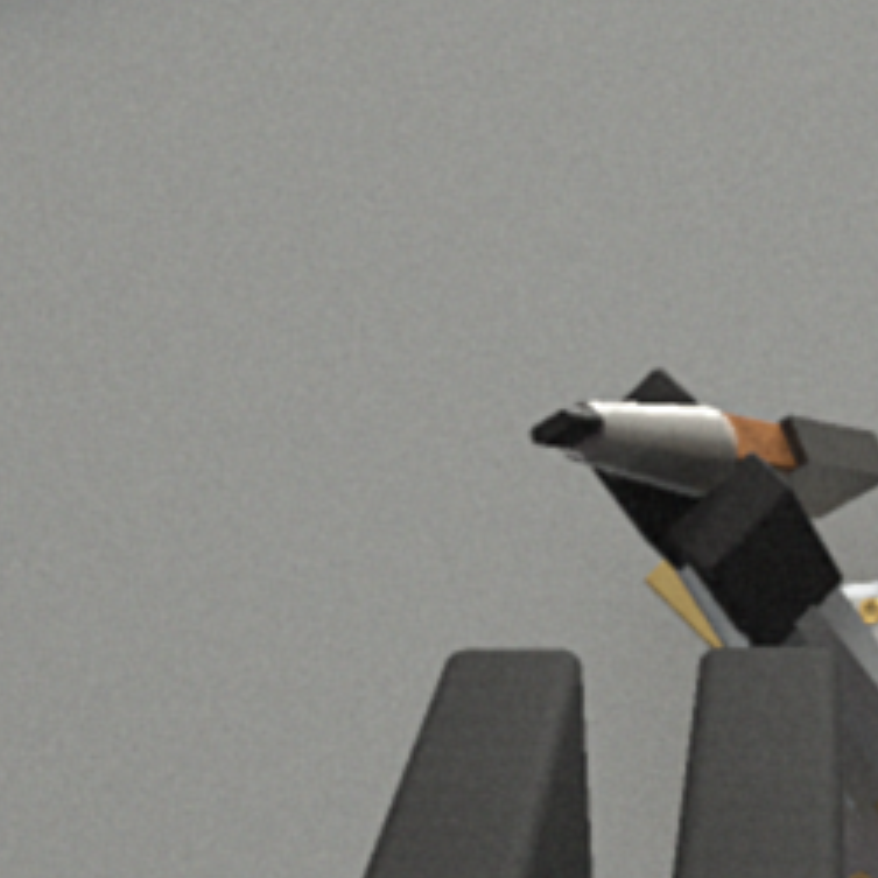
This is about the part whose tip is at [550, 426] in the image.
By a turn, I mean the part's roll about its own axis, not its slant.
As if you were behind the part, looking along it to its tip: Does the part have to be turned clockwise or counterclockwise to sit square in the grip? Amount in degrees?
clockwise, 26 deg

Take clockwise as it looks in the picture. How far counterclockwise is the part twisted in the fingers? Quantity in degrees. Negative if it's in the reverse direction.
-26

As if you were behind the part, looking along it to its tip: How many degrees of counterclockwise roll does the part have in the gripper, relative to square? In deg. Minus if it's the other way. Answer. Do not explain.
26

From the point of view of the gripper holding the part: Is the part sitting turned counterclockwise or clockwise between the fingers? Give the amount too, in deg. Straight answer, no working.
counterclockwise, 26 deg

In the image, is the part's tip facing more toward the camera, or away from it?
toward
